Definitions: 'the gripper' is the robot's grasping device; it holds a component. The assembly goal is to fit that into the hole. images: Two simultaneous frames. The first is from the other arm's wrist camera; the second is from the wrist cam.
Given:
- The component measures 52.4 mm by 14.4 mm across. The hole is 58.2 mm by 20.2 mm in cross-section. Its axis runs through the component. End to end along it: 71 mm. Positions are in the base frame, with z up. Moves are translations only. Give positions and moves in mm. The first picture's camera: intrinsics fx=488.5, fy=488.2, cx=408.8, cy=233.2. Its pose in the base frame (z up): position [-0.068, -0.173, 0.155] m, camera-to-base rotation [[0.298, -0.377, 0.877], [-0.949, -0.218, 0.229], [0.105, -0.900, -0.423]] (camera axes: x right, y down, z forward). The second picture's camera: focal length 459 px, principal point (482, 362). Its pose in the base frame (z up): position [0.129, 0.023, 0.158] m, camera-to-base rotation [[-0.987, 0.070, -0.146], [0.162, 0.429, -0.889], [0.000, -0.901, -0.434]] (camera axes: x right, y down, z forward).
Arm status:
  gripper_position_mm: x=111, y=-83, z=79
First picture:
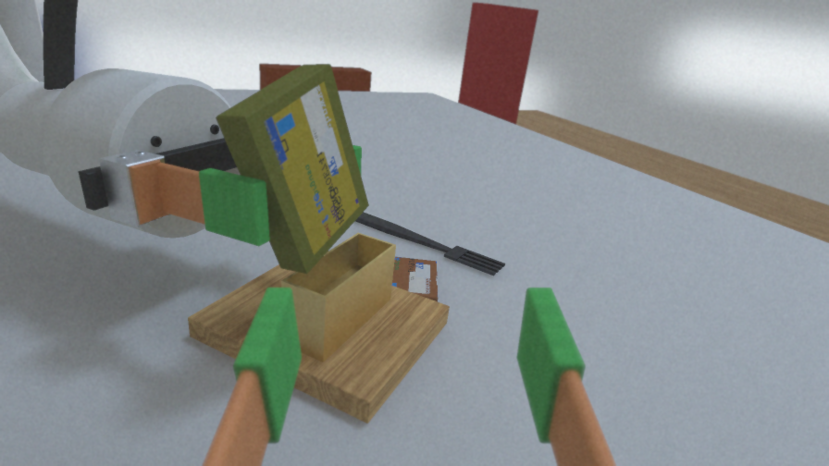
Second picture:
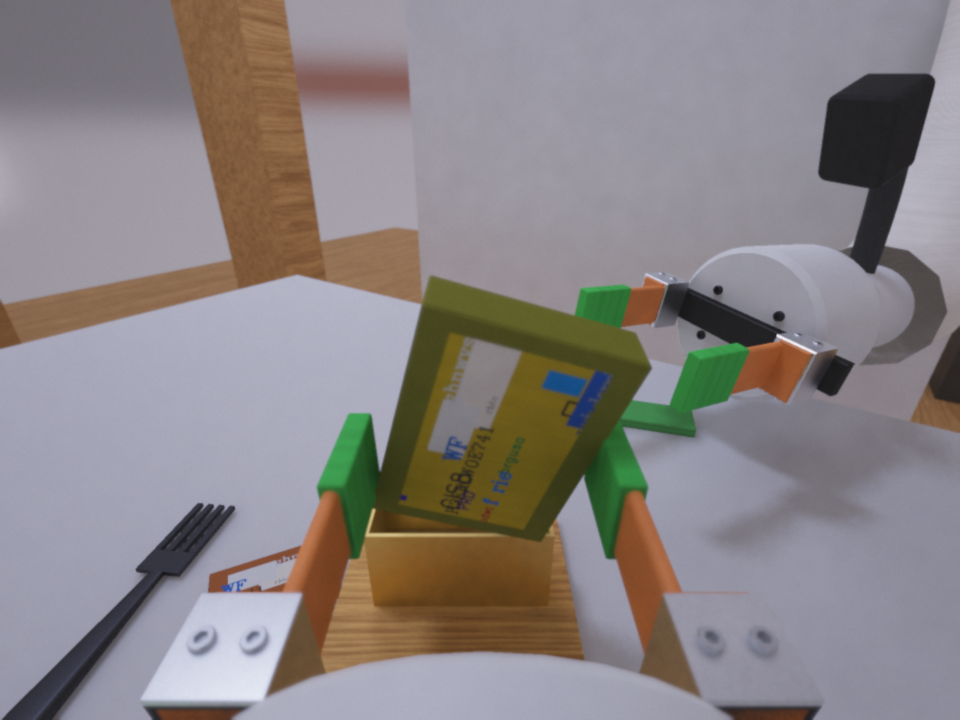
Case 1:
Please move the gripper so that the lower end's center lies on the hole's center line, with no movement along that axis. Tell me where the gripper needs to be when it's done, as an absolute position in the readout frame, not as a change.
x=110, y=-92, z=79

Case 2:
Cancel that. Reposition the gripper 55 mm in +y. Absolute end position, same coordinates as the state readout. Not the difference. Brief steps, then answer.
Now at x=111, y=-83, z=79
Move by x=0, y=55, z=0
x: 111 + 0 = 111
y: -83 + 55 = -28
z: 79 + 0 = 79
=> x=111, y=-28, z=79
